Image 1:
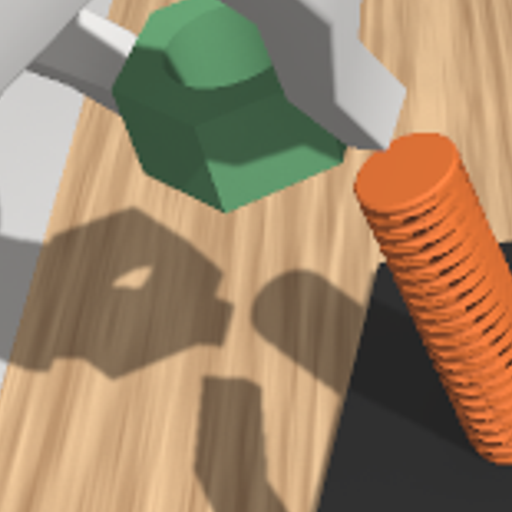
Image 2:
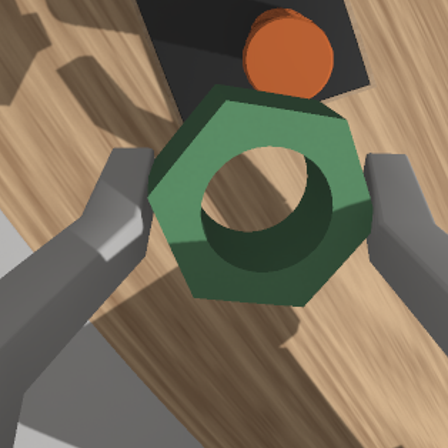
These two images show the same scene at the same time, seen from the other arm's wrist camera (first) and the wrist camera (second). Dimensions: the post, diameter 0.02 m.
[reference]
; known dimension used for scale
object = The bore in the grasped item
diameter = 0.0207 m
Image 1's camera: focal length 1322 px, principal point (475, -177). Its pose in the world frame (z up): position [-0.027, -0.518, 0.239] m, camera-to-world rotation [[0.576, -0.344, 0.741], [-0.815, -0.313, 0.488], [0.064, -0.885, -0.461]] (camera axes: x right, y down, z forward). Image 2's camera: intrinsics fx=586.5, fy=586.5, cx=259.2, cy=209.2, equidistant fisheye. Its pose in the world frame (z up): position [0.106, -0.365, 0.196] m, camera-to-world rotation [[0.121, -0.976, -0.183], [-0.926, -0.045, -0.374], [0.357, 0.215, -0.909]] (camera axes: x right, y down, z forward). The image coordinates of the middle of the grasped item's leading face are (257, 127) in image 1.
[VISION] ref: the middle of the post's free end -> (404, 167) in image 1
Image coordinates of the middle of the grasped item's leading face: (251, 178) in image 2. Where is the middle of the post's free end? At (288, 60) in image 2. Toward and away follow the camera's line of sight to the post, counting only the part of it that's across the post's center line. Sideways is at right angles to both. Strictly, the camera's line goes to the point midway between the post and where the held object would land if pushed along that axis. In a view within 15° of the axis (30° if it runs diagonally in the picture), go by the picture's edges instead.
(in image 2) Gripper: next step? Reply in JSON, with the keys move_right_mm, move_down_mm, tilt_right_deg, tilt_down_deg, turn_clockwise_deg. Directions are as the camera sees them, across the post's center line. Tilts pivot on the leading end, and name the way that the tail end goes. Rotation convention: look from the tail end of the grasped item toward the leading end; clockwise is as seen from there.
{"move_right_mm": 7.5, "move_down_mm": -18.5, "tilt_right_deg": -10, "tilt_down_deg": 0, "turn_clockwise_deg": 0}

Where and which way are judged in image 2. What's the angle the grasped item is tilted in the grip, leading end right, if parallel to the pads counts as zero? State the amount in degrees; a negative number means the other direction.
-10
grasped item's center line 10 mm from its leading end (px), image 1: (241, 78)
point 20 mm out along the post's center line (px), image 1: (363, 76)
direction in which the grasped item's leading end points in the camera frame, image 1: [0.17, 0.86, 0.47]
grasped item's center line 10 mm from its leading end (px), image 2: (260, 196)
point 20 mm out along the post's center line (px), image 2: (293, 73)
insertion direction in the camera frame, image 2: [0.01, -0.36, 0.93]
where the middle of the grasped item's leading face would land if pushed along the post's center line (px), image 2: (253, 143)
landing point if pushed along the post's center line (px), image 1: (315, 243)

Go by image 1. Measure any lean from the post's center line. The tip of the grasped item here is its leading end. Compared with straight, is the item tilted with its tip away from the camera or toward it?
It's tilted with its tip away from the camera.

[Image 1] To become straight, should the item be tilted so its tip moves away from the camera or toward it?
It should be tilted so its tip moves toward the camera.
